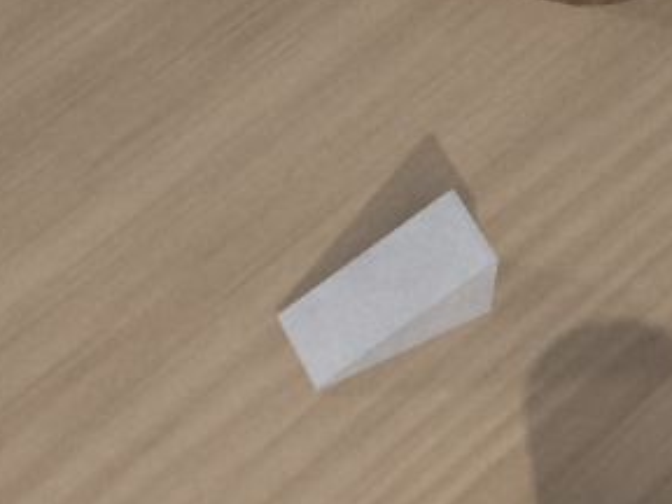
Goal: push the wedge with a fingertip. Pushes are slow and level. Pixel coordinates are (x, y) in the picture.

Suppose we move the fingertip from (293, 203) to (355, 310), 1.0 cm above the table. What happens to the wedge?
It slides, and turns counterclockwise by about 30° (seen from above).
